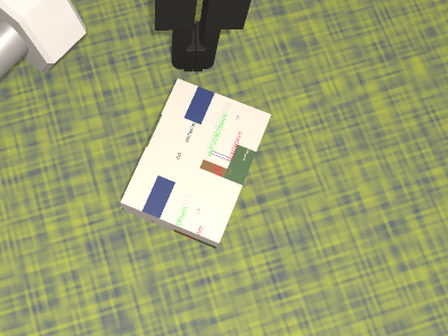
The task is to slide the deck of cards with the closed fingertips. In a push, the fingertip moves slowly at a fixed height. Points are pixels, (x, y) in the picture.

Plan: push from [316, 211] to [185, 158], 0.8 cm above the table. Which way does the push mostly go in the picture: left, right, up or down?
left

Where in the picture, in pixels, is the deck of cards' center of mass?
[196, 162]

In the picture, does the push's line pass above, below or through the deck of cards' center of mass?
Through it

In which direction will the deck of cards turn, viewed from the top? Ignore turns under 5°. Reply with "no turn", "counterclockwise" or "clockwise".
no turn
